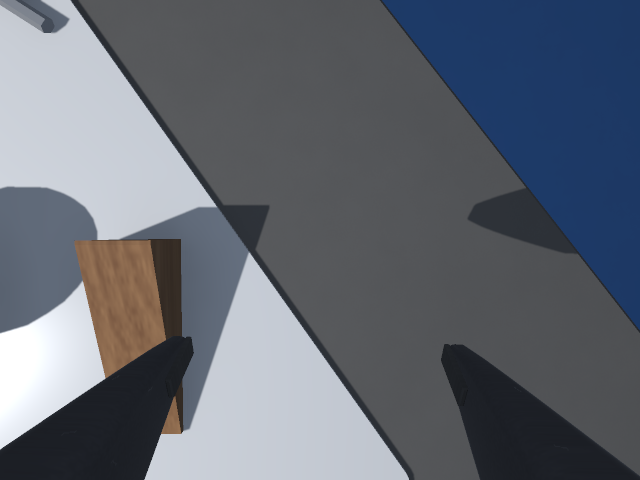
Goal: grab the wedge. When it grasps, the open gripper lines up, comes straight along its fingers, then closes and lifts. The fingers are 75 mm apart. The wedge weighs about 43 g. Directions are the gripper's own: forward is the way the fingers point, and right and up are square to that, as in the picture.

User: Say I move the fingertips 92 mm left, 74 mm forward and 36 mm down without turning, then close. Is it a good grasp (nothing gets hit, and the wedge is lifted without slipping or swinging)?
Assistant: Yes
